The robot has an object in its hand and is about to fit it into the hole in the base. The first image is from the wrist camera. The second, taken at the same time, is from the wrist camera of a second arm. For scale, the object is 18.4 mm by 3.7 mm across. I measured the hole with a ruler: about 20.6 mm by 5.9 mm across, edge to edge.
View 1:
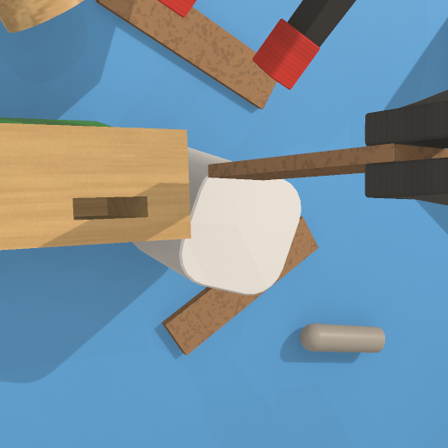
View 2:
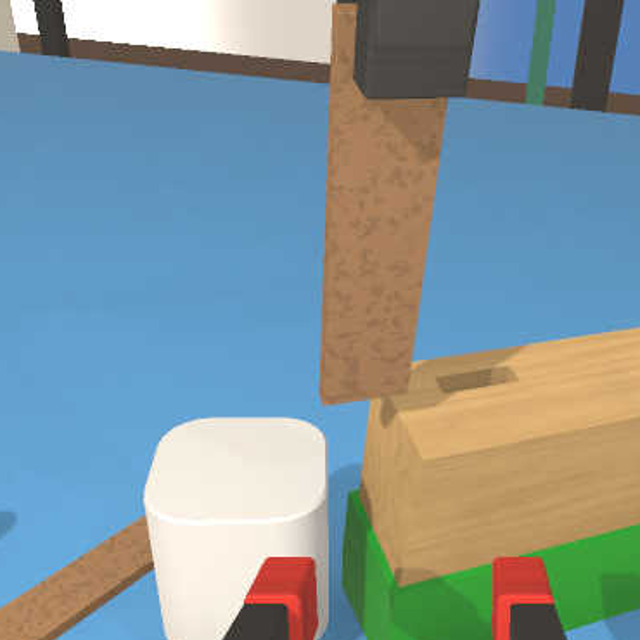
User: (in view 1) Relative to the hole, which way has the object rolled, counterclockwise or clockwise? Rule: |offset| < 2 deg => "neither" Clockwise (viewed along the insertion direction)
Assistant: Clockwise

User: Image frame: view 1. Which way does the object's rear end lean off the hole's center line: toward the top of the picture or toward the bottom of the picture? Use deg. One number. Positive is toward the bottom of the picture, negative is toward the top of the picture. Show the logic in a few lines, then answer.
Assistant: Tip at [236, 172]
50 mm back along its center line: [343, 162]
If it were straight, that would be at [338, 167]
The difference has a component of 4.2 px toward the top of the picture
At about 4.17 px/mm, that's 4.2 / 4.17 = 1.0 mm
Its rear end leans asin(1.0 / 50) = 1° that way, so its tip points toward the bottom of the picture
=> -1

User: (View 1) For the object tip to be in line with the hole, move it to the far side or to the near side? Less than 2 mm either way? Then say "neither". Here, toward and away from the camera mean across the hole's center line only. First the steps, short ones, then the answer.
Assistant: View 1: tip at [236, 172], hole at [111, 207]
View 2: tip at [363, 394], hole at [477, 379]
Let g be the gap along the axis, d the offset away from view 1's camera, and s the offset downward in view 1
s ≈ -9.1 mm
In view 1 it looks 34.1 mm out along the axis: 0.35 g + 0.94 d + 0.05 s = 34.1
In view 2 it looks -8.7 mm out along the axis: 0.77 g - 0.35 d + 0.53 s = -8.7
Solving: g = 10.0 mm, d = 33.0 mm
=> Near side

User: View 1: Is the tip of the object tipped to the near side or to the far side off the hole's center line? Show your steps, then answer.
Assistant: If it were straight, the object would be seen about 29° from end-on
It's seen about 31° from end-on
Its rear end leans 31 - 29 = 2° to the far side, so its tip points to the near side
=> Near side
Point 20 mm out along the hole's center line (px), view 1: [140, 208]
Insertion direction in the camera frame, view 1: [-0.64, -0.05, 0.77]
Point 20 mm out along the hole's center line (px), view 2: [492, 312]
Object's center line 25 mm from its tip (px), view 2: [371, 300]
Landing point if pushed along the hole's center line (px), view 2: [359, 428]
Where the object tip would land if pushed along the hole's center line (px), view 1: [219, 173]

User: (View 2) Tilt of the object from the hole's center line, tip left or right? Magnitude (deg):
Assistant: 1 deg right

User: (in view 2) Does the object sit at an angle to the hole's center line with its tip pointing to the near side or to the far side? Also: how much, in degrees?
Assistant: 2 deg to the far side

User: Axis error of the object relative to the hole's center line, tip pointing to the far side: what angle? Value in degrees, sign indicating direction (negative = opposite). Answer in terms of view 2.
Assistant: +2
